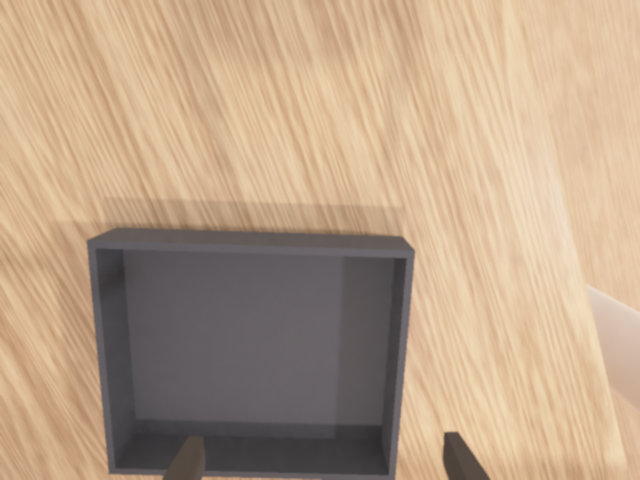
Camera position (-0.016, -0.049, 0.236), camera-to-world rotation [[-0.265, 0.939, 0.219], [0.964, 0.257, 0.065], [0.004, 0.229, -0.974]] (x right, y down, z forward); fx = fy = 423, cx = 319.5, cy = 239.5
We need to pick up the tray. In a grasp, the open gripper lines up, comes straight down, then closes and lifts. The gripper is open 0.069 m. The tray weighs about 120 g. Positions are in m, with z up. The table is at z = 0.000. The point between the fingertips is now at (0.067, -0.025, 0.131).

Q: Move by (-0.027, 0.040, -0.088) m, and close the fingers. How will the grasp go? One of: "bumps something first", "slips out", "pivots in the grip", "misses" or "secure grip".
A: misses
